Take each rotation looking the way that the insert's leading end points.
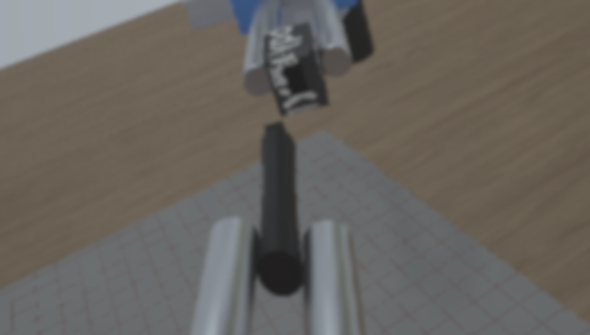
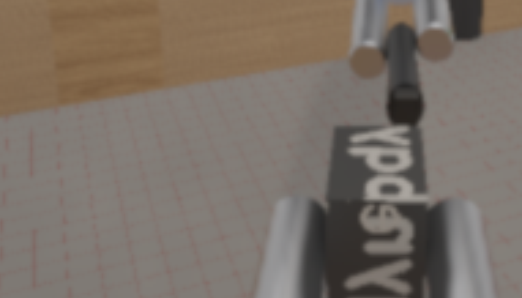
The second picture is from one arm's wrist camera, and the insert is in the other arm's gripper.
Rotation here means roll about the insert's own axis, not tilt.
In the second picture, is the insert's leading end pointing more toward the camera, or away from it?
Toward

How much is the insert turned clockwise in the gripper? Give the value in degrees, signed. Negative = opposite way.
-18

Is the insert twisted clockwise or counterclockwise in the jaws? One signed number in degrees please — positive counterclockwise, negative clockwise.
+18
